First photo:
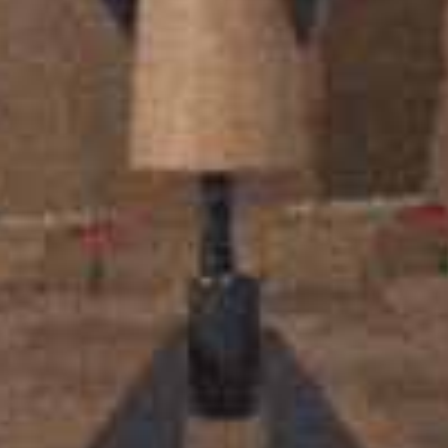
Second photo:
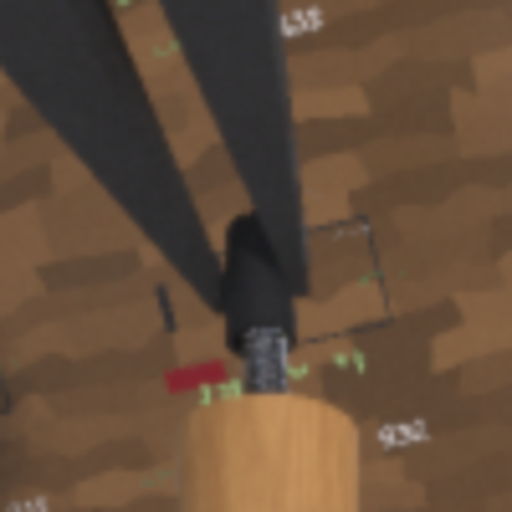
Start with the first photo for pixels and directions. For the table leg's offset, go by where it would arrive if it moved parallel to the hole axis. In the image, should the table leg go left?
No
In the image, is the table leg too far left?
Yes
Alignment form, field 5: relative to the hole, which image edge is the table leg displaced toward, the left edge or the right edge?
Left edge
